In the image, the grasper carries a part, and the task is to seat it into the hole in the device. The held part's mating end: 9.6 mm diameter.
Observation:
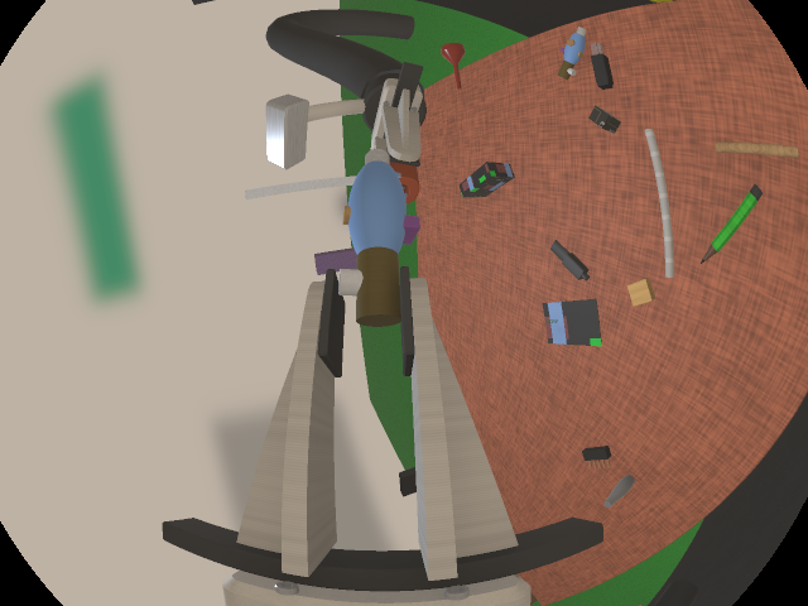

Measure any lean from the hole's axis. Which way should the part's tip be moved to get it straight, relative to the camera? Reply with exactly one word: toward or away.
away

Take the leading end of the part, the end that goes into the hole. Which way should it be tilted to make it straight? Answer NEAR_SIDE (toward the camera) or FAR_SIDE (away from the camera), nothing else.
FAR_SIDE

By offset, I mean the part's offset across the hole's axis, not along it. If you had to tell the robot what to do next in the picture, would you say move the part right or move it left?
I'd say move it right.

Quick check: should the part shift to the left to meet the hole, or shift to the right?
It should shift to the right.

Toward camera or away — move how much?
40 mm away from the camera.
